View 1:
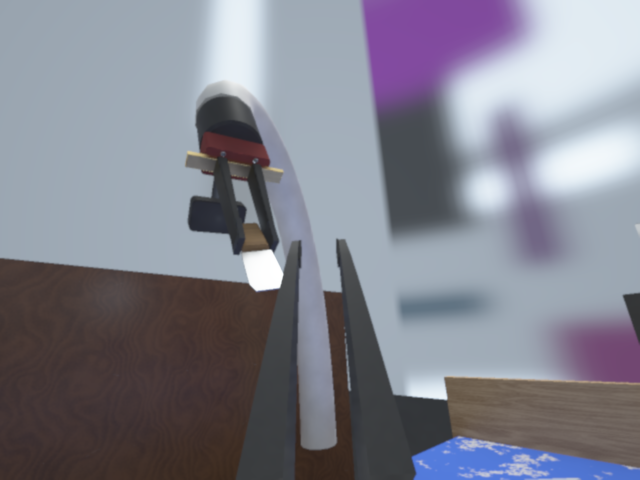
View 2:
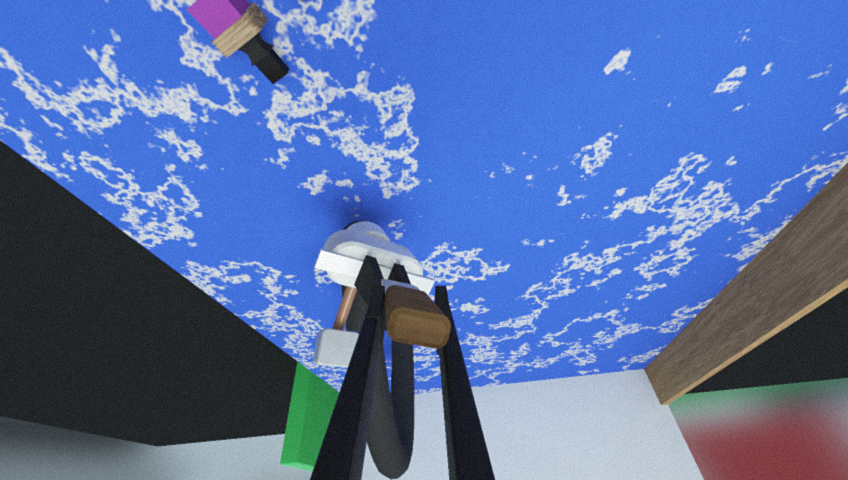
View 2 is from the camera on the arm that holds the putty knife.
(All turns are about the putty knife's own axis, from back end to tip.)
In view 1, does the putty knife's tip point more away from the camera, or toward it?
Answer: Toward

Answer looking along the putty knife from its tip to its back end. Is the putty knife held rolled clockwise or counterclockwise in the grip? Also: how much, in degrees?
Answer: Counterclockwise, 13 deg
